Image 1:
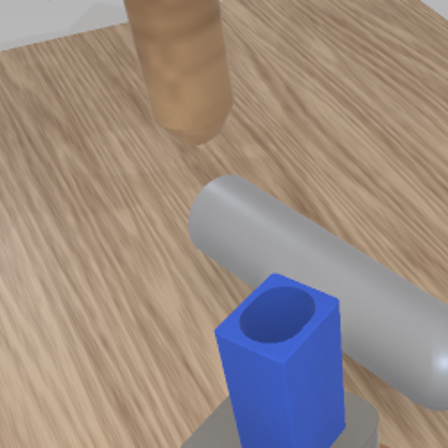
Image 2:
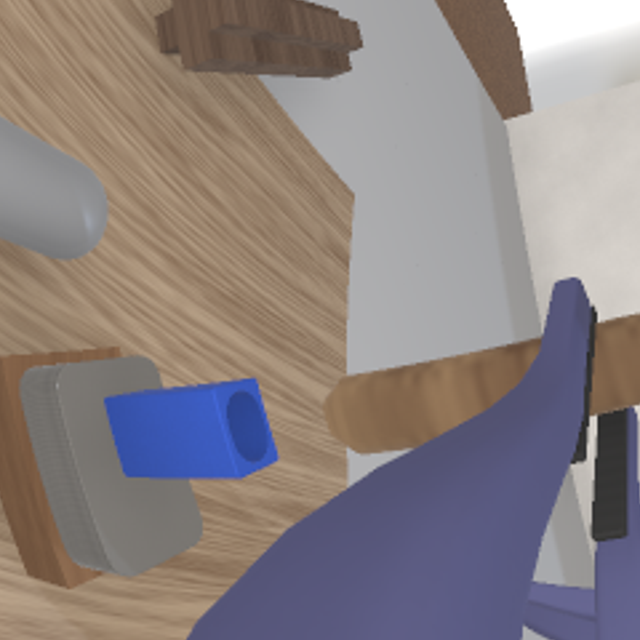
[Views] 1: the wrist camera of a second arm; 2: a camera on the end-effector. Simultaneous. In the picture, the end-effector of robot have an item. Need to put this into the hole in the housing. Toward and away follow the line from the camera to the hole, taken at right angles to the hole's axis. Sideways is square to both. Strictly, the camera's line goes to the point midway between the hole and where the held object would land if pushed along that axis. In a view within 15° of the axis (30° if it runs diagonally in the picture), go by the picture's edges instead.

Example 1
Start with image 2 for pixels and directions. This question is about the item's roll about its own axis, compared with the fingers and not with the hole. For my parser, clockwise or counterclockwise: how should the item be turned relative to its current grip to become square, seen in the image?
counterclockwise
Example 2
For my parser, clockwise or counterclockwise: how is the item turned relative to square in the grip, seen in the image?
clockwise
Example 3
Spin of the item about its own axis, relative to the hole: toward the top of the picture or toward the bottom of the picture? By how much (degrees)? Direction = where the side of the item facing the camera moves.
0 degrees
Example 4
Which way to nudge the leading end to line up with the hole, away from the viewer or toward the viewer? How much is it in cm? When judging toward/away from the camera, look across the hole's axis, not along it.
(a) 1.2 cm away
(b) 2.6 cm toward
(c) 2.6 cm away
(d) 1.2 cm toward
a
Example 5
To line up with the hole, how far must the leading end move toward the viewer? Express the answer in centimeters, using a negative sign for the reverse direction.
-1.2
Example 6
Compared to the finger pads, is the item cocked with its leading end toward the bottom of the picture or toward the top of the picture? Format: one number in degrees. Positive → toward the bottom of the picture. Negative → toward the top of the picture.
-2
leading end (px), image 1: (198, 131)
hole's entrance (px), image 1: (277, 314)
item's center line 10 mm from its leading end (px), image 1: (185, 65)
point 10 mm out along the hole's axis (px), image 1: (271, 269)
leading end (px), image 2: (335, 417)
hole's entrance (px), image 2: (247, 426)
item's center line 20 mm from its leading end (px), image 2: (444, 401)
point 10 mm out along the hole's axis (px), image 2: (285, 423)
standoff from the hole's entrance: 3.0 cm
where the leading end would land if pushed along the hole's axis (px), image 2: (206, 429)
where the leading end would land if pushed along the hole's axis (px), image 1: (229, 283)
